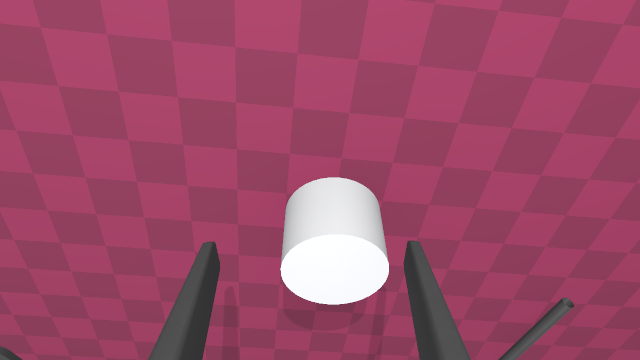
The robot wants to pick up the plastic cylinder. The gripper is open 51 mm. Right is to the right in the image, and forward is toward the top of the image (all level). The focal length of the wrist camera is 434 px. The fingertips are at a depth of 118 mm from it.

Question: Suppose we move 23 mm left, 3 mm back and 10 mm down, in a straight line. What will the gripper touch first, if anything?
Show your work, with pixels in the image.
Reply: Path of the gripper's tip: [311, 253] to [236, 234]
Height above the table: 24 mm to 13 mm
After 4 mm, a finger hits the plastic cylinder at [388, 266].
Answer: The plastic cylinder
